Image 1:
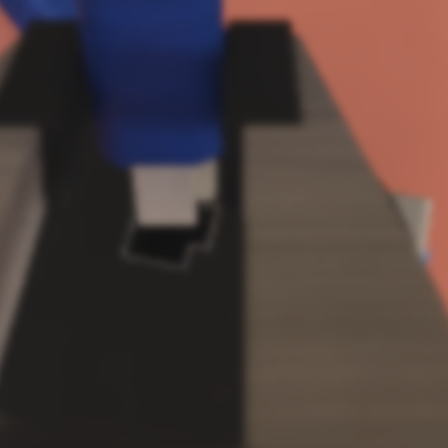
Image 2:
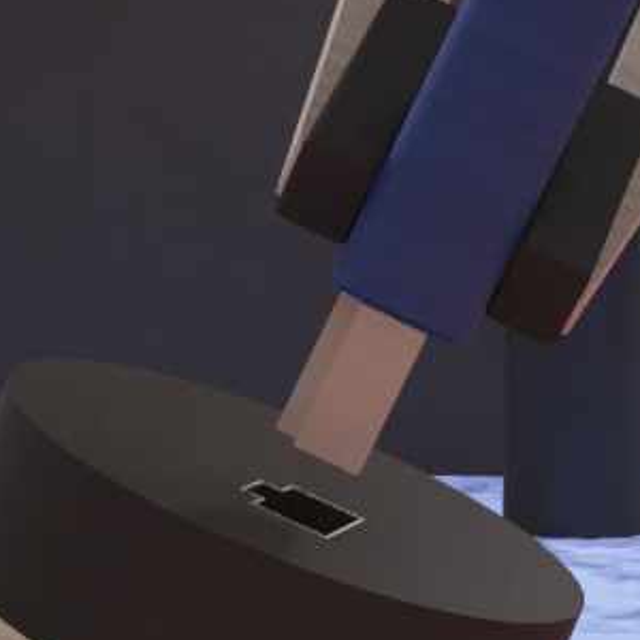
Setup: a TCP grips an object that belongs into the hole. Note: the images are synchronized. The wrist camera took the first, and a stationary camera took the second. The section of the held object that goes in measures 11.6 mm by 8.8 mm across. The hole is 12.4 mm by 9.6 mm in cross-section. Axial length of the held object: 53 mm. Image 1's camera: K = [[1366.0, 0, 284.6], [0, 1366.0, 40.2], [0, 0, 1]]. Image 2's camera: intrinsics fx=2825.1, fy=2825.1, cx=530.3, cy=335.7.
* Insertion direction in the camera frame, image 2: [-0.38, 0.91, 0.15]
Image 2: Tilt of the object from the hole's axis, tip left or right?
Left
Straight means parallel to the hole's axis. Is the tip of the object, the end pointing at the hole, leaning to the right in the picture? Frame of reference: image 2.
No
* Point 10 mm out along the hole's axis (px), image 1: (167, 175)
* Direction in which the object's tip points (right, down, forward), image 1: [-0.02, 0.59, 0.81]
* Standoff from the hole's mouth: 6.4 mm
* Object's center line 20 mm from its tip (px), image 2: (422, 261)
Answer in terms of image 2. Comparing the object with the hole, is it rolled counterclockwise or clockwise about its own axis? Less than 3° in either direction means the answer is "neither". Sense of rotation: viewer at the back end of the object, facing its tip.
Counterclockwise
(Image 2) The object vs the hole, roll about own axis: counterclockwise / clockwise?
Counterclockwise
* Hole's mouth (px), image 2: (308, 511)
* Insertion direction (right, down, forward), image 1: [-0.09, 0.61, 0.79]
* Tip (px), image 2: (329, 451)
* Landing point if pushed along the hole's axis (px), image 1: (168, 210)
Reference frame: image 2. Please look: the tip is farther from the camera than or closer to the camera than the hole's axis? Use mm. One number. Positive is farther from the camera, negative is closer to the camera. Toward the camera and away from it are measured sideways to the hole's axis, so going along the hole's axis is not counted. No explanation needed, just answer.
-1.1
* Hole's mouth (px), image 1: (165, 217)
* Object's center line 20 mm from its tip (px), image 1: (161, 90)
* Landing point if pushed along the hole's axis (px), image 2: (304, 513)
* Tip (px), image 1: (169, 183)
